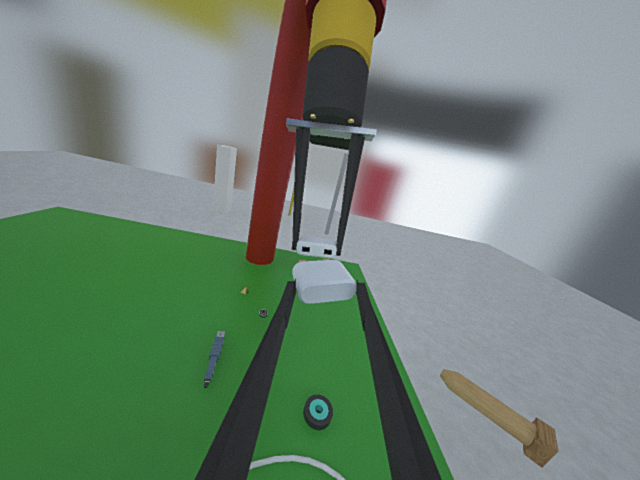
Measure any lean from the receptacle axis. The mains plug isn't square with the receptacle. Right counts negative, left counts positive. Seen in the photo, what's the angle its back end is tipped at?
-16°
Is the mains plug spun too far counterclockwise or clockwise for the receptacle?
Counterclockwise
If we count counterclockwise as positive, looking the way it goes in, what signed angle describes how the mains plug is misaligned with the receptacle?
4°
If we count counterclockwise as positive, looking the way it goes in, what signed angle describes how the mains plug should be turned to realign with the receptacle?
-4°
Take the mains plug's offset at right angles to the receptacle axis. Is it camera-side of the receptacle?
No.
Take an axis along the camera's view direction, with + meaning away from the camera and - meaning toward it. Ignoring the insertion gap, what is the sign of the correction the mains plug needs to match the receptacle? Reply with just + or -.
-
